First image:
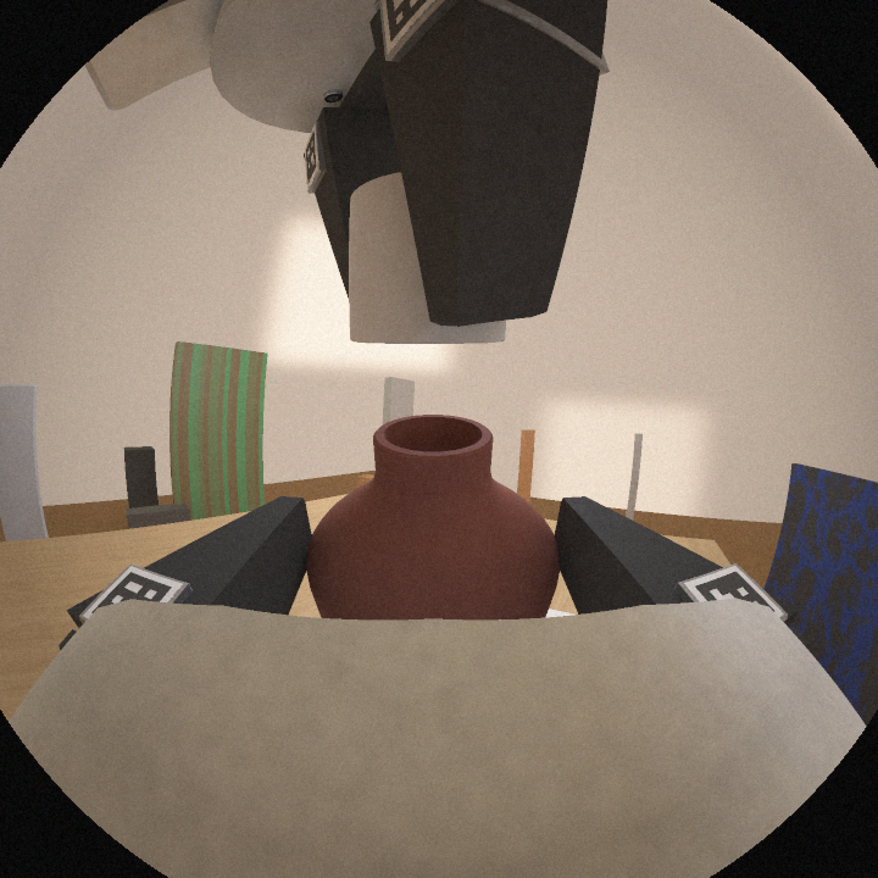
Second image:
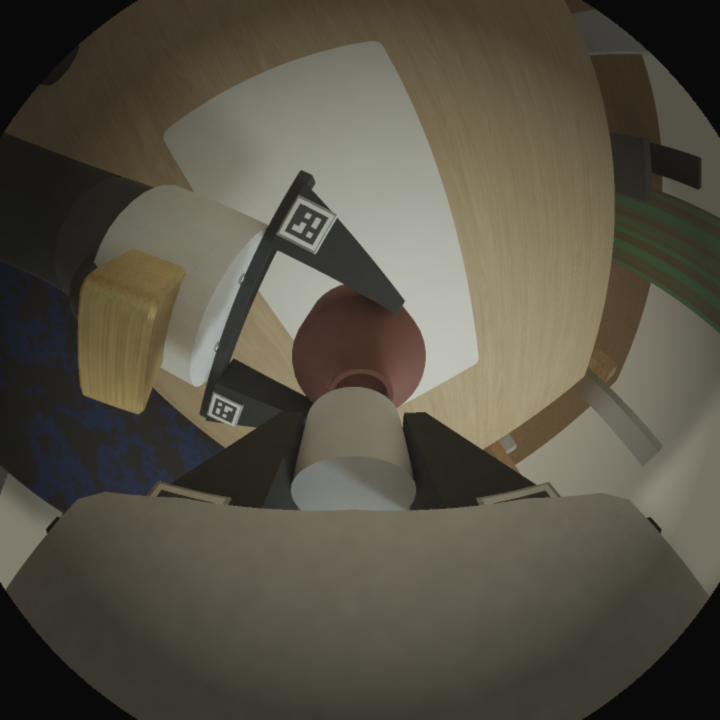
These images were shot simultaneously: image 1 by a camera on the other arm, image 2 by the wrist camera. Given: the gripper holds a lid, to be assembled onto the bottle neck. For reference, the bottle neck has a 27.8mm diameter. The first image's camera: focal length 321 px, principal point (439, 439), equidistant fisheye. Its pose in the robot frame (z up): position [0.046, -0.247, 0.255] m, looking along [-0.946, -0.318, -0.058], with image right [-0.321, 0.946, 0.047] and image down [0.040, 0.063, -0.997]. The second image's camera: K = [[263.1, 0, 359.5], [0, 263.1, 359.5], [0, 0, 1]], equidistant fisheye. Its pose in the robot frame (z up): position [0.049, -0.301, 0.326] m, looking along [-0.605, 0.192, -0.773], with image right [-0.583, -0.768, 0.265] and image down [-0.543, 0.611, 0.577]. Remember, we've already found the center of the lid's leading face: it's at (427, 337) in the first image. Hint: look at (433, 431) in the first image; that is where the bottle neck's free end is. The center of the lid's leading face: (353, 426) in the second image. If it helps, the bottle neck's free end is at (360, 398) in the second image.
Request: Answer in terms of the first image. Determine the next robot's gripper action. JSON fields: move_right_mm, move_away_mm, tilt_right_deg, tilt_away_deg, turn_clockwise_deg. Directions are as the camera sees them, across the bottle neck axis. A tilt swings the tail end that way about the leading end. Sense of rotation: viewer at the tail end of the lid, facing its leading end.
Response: {"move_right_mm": 1.2, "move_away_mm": 3.8, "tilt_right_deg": 0, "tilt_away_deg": 0, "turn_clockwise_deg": 0}
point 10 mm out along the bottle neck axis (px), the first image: (433, 389)
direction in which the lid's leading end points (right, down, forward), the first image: [-0.01, 0.93, 0.37]
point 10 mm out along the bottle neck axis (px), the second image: (361, 412)
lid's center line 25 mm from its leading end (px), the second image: (353, 486)
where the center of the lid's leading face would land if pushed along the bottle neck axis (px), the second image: (353, 392)
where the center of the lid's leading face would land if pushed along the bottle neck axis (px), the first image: (427, 437)
